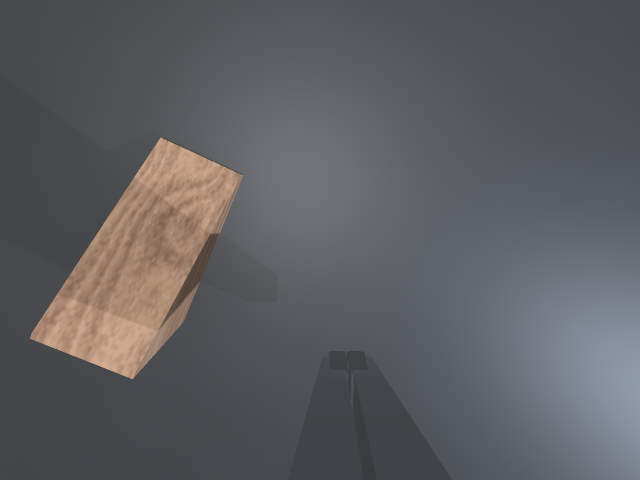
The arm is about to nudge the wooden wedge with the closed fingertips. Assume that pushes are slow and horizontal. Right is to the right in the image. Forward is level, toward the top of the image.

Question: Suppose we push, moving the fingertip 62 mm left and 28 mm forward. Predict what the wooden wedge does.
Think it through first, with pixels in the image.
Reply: The push goes from (346, 366) to (169, 292).
In the image, it goes mostly left.
The center of mass is at (149, 266). Projected to the push's height, it's at (132, 276).
The push's line passes through the center of mass.
Pushing left, through the center of mass, slides it with almost no turn.
Answer: It slides along with almost no turn.
